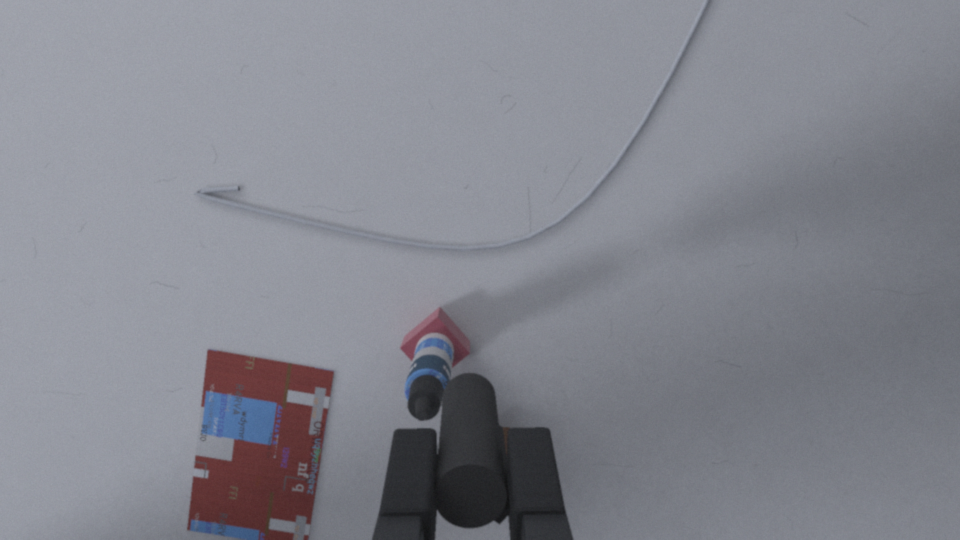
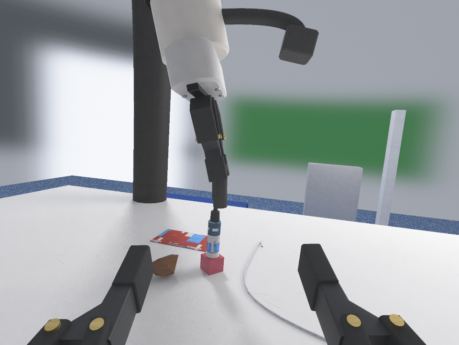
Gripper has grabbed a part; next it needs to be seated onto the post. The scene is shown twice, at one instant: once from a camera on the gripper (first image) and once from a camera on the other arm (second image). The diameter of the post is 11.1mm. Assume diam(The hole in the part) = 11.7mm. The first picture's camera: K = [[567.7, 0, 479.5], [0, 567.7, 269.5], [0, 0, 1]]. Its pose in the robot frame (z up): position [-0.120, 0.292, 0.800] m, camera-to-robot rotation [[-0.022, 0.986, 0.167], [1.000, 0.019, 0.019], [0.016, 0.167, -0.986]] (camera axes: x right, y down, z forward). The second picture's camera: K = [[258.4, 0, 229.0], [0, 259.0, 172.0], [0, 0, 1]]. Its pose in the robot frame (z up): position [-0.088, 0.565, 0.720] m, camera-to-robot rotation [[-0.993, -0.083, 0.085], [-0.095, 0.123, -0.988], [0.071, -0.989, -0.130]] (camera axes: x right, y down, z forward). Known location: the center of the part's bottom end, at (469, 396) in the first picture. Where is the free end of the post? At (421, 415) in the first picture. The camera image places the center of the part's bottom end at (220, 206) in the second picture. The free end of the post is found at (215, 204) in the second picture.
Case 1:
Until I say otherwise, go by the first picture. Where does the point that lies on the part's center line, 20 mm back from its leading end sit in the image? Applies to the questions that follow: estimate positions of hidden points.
(469, 432)
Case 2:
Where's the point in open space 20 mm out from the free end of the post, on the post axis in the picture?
(415, 448)
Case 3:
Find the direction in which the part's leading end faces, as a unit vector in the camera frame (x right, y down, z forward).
[-0.02, -0.23, 0.97]
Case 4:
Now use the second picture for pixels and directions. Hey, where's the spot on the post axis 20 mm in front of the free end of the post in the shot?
(216, 187)
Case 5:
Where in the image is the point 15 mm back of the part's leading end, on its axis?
(220, 193)
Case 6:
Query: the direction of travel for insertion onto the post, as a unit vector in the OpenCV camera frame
[-0.07, 0.99, 0.13]
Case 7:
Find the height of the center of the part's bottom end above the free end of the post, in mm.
1.6
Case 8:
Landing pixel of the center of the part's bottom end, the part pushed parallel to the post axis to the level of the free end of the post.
(220, 208)
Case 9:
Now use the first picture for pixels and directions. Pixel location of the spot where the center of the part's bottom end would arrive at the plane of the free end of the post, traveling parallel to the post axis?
(469, 394)
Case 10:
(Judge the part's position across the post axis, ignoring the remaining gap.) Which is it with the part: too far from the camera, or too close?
Too close to the camera, 7.9 mm.
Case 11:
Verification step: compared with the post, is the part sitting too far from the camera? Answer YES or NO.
NO
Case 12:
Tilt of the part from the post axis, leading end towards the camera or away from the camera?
Towards
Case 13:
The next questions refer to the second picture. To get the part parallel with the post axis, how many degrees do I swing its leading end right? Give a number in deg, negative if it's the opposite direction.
-4
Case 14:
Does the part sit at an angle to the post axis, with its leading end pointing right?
Yes
